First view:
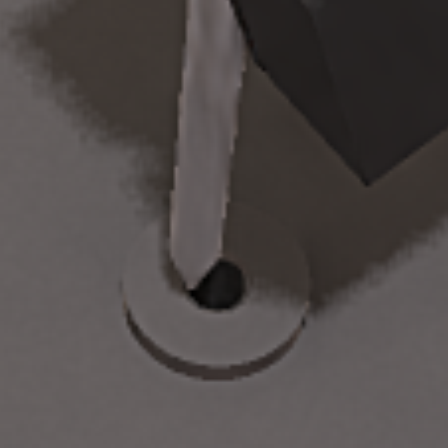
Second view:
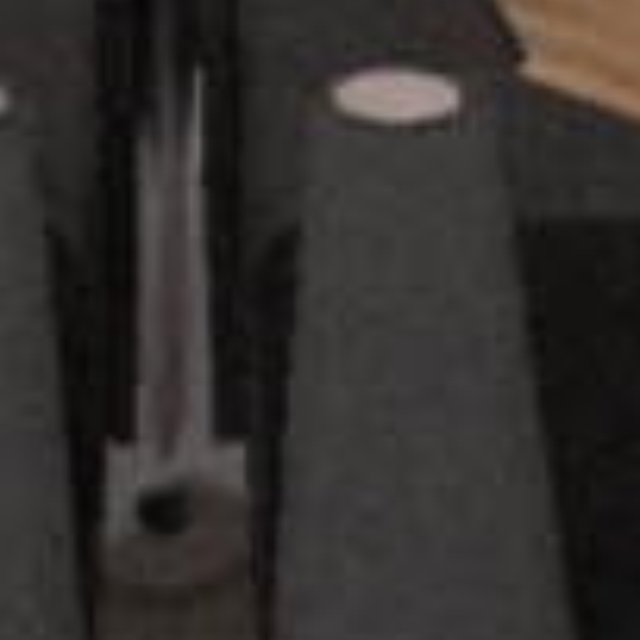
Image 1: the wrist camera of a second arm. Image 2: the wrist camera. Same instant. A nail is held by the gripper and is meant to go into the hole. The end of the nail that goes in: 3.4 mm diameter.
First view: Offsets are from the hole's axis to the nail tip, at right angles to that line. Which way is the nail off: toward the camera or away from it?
Toward the camera, 2 mm.

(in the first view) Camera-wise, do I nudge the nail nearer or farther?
farther

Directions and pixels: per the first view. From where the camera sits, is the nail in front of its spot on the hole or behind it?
in front

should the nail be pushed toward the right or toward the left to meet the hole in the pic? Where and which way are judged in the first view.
toward the right

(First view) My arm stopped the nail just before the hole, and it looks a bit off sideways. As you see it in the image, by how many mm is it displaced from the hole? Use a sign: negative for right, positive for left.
+2 mm

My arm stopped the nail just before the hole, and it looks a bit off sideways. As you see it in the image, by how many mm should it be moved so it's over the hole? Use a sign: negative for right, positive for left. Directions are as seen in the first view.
-2 mm

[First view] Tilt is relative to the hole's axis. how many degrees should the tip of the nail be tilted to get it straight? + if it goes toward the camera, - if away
-2°

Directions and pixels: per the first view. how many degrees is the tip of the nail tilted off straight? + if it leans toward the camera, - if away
+2°

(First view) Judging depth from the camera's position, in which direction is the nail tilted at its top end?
Away from the camera's position
